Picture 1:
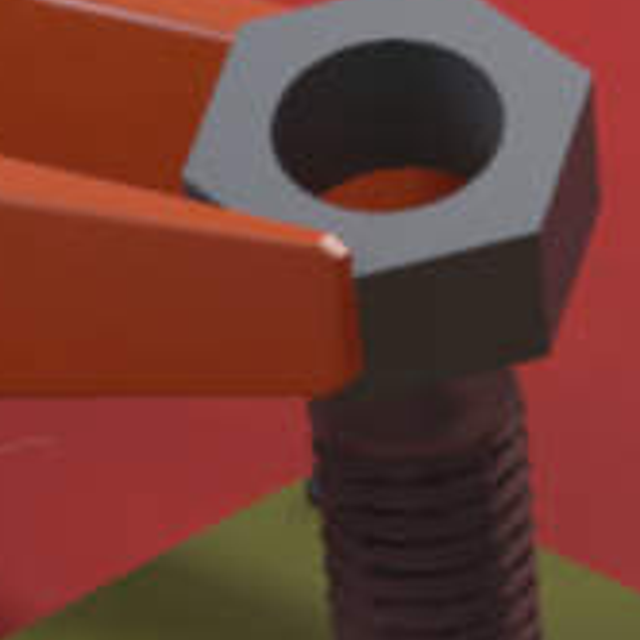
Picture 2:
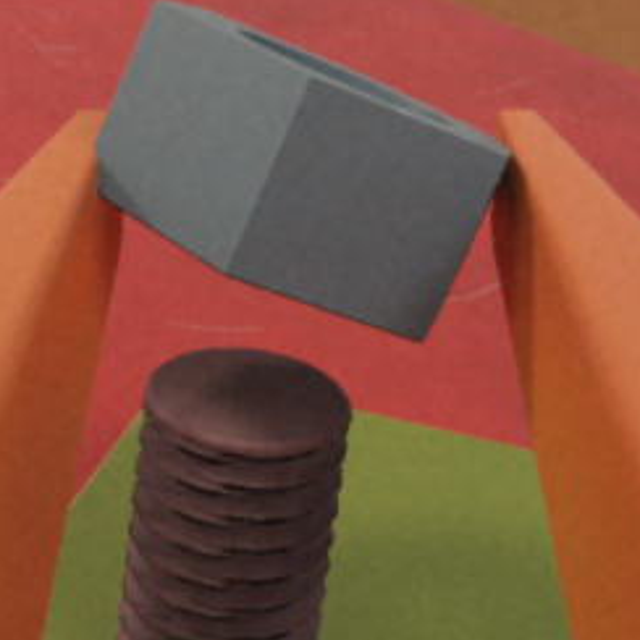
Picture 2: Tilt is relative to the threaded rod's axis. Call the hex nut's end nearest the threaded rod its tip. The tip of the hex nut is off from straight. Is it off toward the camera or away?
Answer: toward
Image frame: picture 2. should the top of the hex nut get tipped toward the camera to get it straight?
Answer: yes
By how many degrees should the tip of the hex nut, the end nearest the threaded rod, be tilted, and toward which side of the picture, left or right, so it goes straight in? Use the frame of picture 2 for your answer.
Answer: 16° to the right
